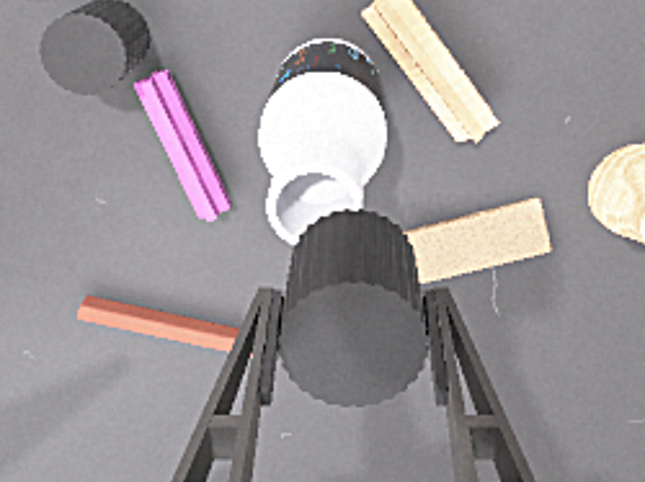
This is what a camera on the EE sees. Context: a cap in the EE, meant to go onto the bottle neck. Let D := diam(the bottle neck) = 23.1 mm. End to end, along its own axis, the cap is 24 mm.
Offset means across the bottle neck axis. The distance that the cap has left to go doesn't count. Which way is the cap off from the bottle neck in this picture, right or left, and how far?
Right, 9.6 mm
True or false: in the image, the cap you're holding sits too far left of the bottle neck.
False
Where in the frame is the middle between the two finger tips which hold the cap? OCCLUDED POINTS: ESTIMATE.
(353, 296)
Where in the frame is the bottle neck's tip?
(314, 208)
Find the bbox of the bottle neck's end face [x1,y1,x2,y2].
[268, 166, 360, 248]
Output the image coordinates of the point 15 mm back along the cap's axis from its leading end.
(353, 312)
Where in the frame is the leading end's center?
(353, 264)
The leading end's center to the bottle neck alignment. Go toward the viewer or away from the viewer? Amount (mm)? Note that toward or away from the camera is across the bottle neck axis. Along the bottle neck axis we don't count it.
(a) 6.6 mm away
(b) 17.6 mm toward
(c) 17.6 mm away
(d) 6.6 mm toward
d
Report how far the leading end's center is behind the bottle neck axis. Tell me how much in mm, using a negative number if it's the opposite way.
6.6
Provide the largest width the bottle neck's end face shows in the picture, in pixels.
92
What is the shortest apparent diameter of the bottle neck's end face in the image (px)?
82
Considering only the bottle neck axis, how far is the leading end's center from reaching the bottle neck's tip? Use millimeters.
11.5 mm
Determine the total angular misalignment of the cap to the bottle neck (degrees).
0
